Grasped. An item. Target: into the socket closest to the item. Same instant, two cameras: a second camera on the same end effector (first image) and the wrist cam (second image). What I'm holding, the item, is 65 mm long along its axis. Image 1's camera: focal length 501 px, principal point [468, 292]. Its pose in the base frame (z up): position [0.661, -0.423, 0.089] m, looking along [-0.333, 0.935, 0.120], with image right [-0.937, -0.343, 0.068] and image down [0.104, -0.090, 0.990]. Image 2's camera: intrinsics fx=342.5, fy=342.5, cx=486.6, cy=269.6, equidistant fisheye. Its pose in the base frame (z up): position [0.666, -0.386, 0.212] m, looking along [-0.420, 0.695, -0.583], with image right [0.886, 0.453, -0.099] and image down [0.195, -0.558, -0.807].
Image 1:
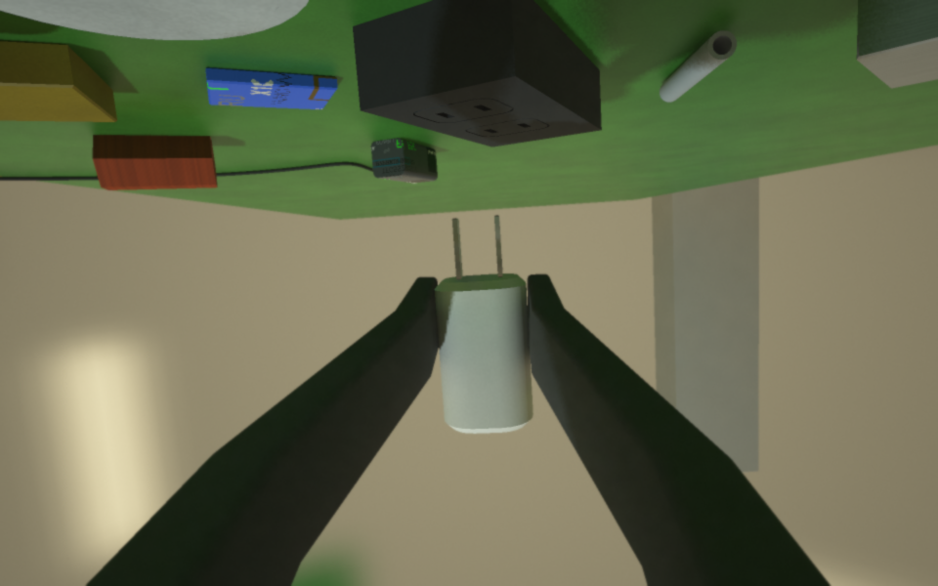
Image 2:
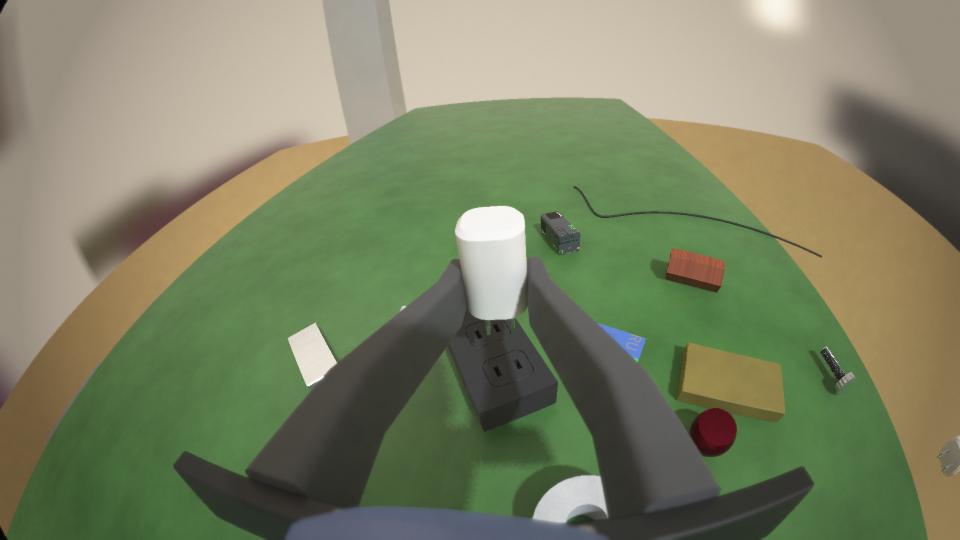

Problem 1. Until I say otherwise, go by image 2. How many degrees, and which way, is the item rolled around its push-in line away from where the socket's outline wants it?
24° clockwise.

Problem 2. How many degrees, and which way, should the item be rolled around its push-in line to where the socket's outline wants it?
24° counterclockwise.

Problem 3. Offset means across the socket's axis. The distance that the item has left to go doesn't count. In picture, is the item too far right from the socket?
No

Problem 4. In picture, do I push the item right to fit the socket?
Yes

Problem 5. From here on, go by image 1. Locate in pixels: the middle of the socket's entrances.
[463, 111]

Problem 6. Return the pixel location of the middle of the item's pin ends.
[476, 216]

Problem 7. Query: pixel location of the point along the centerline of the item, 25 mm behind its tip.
[481, 297]

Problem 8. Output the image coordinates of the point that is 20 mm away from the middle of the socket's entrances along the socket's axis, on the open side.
[468, 180]

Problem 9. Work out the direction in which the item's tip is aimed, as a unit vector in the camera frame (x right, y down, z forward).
[-0.07, -0.99, -0.12]

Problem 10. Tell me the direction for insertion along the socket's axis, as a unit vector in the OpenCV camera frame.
[-0.07, -0.99, -0.12]

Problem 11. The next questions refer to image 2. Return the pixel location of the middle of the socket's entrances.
[507, 367]

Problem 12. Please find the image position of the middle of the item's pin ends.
[501, 330]

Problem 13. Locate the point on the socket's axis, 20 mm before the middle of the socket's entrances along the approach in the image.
[505, 345]

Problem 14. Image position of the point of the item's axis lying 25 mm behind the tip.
[497, 293]

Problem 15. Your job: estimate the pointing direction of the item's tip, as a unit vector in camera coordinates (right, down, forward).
[0.10, 0.81, 0.58]

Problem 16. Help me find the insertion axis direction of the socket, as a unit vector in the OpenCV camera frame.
[0.10, 0.81, 0.58]

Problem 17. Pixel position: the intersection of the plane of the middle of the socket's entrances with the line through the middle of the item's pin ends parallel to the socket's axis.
[505, 367]

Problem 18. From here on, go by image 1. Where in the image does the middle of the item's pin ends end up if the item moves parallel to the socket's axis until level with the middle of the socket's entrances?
[469, 111]
